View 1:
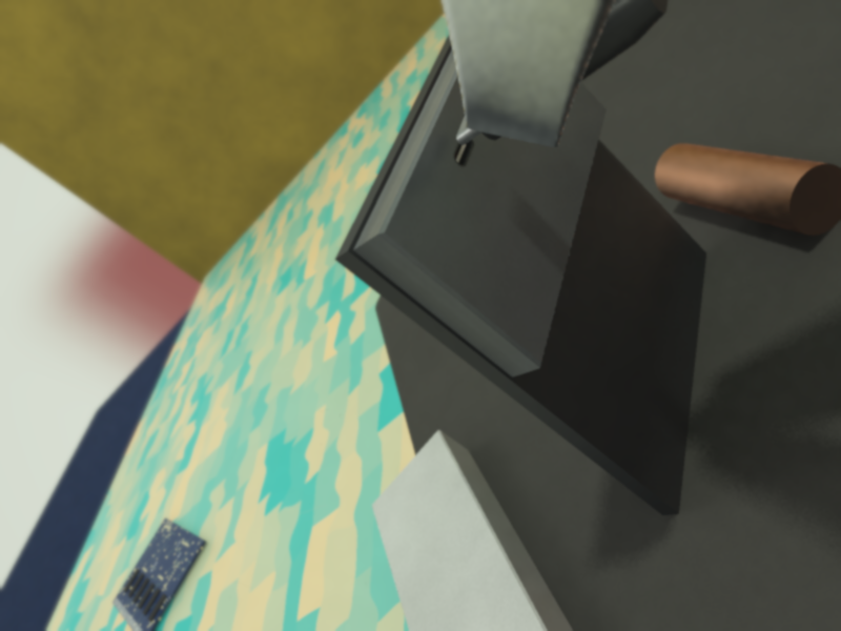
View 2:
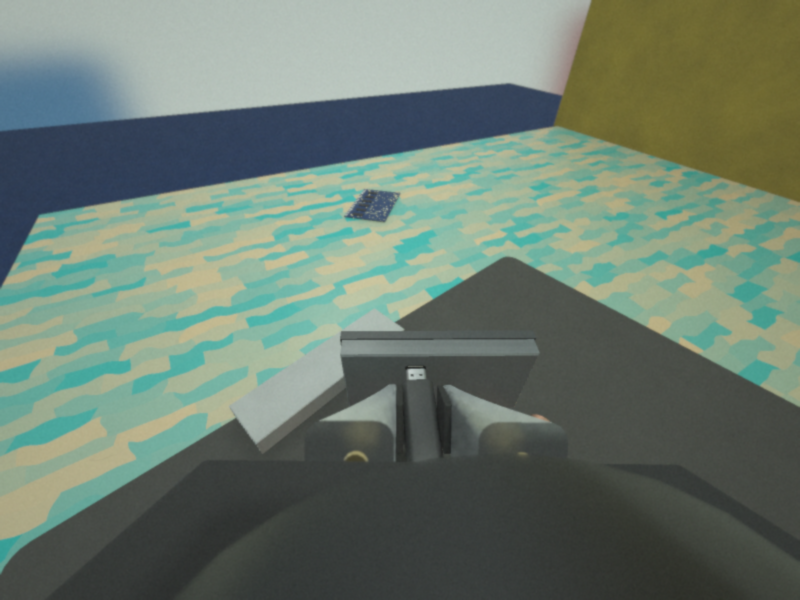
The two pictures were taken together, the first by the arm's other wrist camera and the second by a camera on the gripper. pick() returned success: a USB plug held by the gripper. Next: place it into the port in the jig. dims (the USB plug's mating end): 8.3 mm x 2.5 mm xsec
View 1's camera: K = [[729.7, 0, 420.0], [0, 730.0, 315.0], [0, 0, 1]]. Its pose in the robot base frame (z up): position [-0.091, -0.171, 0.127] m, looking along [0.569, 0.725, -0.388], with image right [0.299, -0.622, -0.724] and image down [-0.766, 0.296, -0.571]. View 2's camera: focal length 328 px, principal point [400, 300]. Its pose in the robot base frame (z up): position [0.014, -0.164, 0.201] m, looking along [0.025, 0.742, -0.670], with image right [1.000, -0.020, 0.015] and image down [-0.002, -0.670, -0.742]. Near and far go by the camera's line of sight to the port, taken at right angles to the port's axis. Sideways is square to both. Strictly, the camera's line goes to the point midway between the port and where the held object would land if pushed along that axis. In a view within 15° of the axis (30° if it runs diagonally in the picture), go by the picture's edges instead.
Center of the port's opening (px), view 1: [463, 149]
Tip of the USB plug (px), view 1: [463, 131]
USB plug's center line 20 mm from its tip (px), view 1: [537, 76]
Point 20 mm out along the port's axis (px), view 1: [534, 100]
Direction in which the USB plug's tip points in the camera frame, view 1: [-0.63, 0.32, 0.71]
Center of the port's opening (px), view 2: [415, 367]
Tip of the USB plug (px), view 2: [415, 370]
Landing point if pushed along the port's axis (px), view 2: [415, 363]
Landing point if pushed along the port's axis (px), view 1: [451, 139]
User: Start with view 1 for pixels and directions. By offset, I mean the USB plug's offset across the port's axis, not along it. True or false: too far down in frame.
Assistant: False
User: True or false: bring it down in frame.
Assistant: True
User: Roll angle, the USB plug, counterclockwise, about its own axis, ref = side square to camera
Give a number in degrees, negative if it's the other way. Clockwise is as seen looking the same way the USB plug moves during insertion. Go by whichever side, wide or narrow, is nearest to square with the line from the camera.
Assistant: 20
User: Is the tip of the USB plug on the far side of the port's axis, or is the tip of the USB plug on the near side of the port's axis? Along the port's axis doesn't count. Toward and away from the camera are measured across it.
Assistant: Near side
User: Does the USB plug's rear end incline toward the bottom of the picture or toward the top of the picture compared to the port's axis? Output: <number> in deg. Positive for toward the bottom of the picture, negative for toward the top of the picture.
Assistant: -1
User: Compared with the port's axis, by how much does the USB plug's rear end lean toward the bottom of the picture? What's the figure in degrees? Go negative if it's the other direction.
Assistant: -1
